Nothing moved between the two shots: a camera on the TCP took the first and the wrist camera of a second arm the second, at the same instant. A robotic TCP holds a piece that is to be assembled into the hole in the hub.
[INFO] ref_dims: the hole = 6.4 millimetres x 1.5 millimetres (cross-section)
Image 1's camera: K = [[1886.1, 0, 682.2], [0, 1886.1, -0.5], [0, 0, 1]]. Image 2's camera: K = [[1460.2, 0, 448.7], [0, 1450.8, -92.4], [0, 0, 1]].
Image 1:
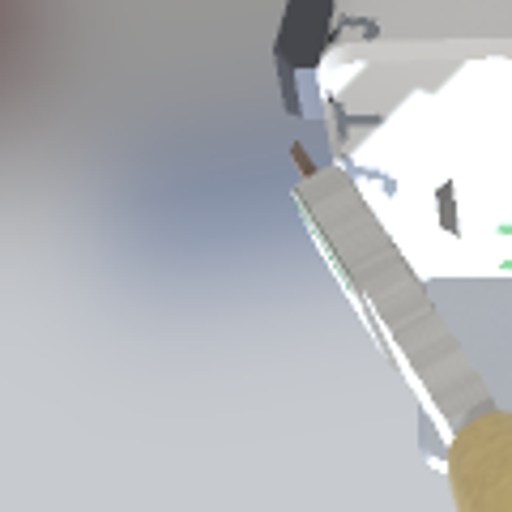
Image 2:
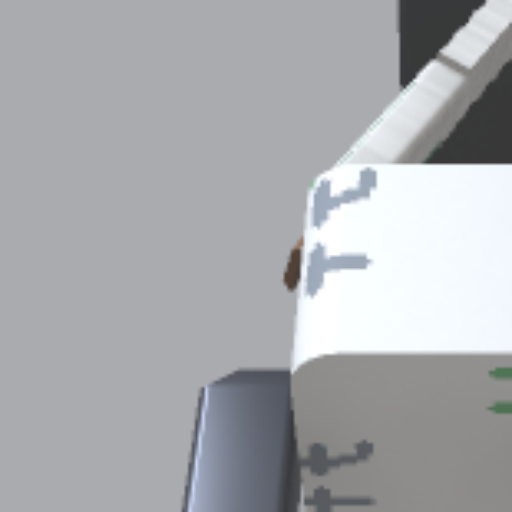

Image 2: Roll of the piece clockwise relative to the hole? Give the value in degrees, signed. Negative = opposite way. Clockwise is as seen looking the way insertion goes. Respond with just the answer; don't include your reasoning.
-14

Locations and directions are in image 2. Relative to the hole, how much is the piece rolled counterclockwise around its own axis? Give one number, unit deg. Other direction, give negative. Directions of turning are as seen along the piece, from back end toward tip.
+14

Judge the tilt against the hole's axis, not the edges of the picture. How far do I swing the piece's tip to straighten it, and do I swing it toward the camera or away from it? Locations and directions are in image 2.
10°, away from the camera

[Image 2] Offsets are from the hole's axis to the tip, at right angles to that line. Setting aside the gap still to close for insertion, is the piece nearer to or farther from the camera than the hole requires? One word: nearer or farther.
farther

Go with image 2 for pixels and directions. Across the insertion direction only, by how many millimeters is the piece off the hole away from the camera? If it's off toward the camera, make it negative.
+6 mm

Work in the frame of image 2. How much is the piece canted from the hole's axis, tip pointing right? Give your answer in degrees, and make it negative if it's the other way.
-27

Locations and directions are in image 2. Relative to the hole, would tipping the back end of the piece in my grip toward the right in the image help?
No

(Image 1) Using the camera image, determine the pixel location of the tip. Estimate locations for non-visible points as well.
[303, 166]

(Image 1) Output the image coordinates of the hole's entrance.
[447, 208]

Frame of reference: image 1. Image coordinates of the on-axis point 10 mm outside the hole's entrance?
[433, 296]

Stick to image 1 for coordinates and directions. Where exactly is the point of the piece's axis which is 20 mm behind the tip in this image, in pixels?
[380, 285]

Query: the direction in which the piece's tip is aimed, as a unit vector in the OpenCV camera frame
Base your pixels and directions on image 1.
[-0.44, -0.34, 0.83]

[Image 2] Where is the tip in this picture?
[292, 268]

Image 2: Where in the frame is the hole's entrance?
[432, 230]

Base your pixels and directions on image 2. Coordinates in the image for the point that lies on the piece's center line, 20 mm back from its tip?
[413, 128]

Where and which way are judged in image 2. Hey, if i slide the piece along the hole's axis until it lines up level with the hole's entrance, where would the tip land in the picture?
[291, 274]

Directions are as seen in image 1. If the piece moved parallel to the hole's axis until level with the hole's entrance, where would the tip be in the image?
[304, 161]

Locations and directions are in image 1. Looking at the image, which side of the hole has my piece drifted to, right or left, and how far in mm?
Left, 12 mm

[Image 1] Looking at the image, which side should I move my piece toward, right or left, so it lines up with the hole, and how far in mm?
Right, 12 mm

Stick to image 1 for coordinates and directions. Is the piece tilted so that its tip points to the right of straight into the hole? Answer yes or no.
no

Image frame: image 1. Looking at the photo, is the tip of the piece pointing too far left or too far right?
It's pointing too far left.
